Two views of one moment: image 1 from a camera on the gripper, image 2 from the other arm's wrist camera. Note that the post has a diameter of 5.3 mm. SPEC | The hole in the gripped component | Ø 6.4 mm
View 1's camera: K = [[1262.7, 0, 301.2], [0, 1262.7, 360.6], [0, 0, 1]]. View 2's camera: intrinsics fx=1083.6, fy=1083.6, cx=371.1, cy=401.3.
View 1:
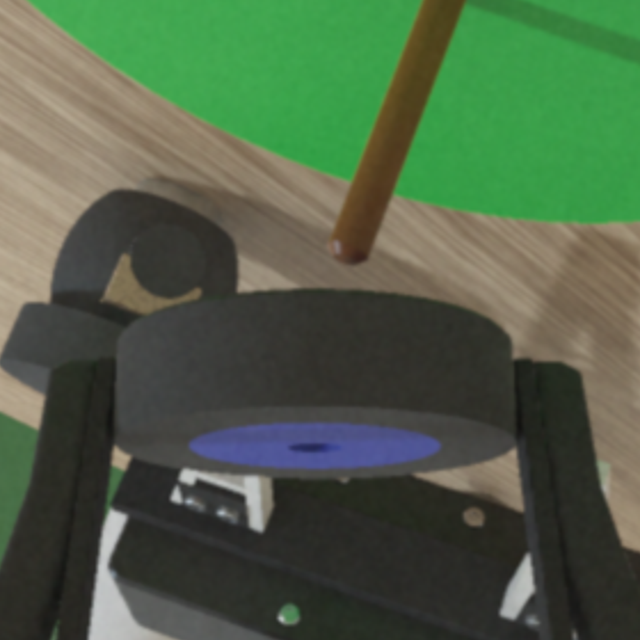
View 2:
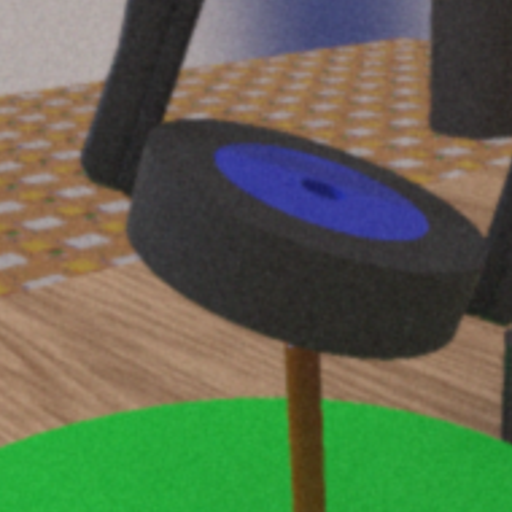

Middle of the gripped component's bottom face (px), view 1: (314, 344)
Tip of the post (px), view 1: (344, 259)
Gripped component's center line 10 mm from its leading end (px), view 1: (314, 425)
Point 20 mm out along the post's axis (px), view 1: (286, 412)
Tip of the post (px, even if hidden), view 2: (301, 333)
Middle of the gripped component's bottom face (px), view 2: (294, 274)
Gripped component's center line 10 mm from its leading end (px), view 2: (317, 208)
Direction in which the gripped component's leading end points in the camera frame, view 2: [-0.33, 0.84, 0.43]
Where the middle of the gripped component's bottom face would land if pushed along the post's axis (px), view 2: (298, 343)
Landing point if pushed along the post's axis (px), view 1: (343, 269)
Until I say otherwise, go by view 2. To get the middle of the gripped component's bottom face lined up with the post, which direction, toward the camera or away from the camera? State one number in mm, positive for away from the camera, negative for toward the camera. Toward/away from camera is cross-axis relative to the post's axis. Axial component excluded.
4
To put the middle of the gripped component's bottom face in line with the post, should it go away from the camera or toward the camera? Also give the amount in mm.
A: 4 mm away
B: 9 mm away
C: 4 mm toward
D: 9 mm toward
A
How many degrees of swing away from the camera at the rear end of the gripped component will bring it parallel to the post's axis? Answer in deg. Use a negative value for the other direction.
3.3
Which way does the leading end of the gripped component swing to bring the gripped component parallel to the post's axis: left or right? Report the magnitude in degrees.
Right, 19.9°
